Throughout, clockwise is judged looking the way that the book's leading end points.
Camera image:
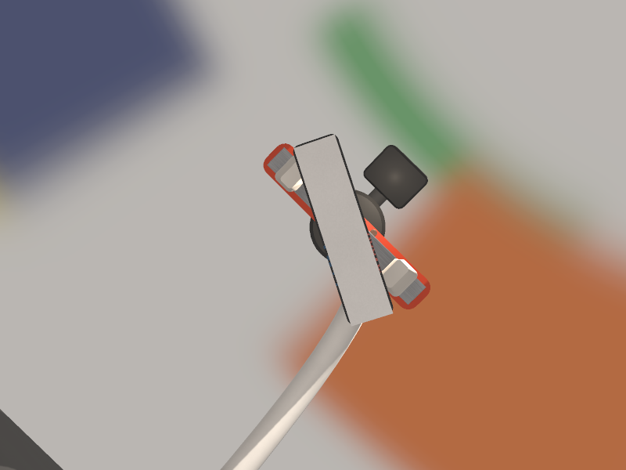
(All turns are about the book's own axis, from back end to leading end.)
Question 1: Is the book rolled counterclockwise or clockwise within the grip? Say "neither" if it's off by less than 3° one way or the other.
counterclockwise

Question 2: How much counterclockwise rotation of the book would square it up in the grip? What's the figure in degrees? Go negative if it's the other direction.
-27
